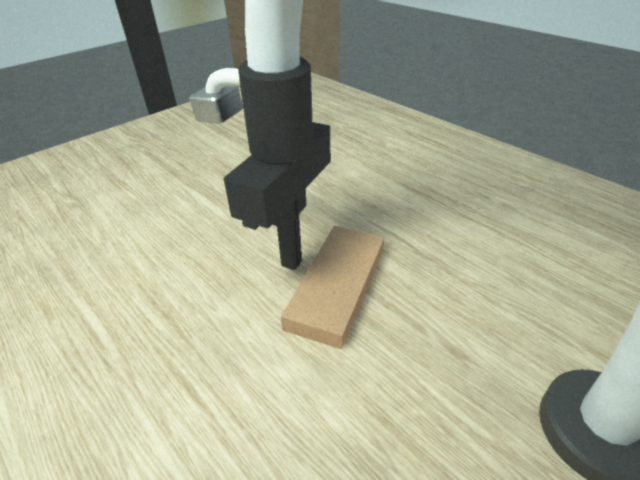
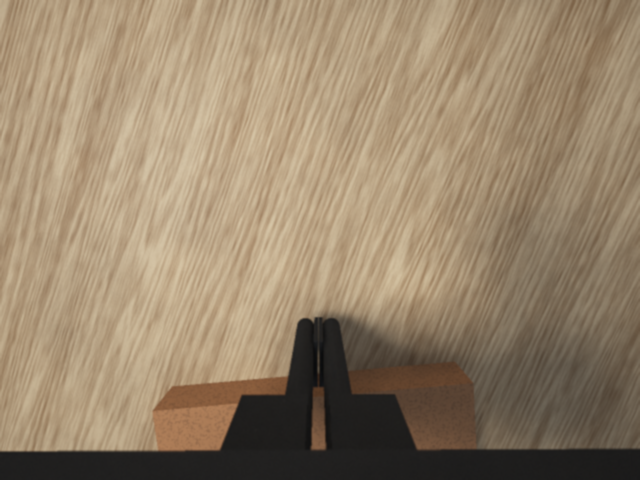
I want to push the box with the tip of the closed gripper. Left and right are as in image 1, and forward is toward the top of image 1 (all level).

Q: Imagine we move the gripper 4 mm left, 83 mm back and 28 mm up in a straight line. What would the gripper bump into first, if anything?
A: Nothing
